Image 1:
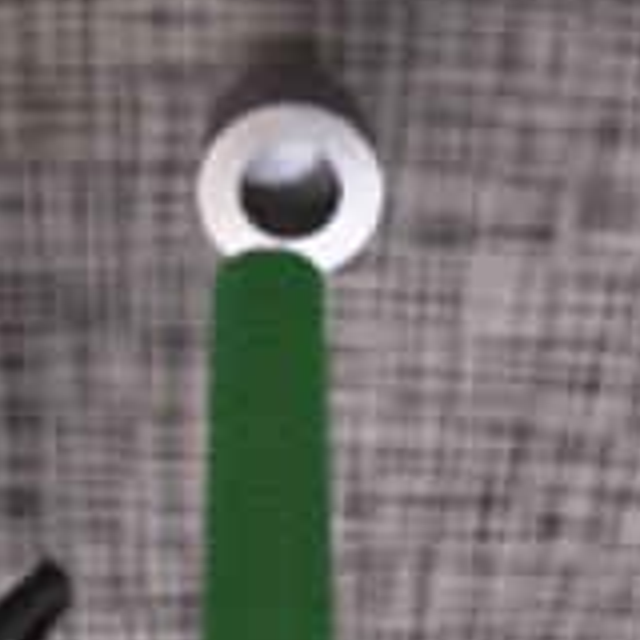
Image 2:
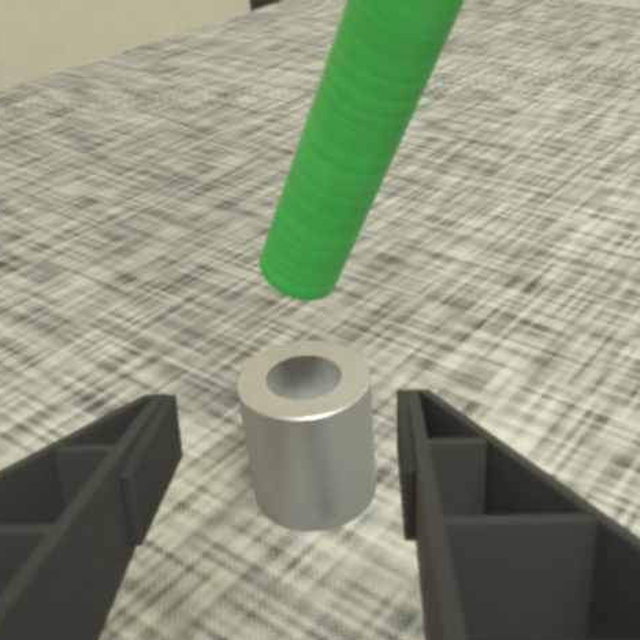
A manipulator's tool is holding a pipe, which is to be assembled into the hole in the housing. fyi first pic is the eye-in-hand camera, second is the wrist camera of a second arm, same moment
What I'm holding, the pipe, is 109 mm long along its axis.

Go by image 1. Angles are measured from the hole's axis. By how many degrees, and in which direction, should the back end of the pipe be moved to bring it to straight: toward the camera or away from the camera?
26.7°, toward the camera
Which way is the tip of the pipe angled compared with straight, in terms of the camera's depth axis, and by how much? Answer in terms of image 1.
Toward the camera, 26.7°
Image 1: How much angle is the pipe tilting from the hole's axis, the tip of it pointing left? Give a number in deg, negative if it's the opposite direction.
-1.2
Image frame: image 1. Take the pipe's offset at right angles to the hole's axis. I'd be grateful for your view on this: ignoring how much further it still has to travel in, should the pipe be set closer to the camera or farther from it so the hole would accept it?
closer
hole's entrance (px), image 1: (290, 193)
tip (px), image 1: (269, 283)
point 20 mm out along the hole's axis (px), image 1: (292, 230)
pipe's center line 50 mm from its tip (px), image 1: (268, 578)
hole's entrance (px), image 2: (303, 376)
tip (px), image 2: (298, 269)
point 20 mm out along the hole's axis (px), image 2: (295, 301)
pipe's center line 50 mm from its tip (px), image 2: (384, 52)
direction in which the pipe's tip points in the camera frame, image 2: [-0.34, 0.55, 0.76]
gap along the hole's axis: 30.7 mm
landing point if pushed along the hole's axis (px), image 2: (311, 391)
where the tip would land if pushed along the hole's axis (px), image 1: (268, 220)
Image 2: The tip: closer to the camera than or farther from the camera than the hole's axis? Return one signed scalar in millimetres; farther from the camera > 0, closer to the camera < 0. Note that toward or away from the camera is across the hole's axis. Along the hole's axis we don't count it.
-5.8
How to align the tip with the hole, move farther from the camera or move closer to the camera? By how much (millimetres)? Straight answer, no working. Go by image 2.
farther, 5.8 mm
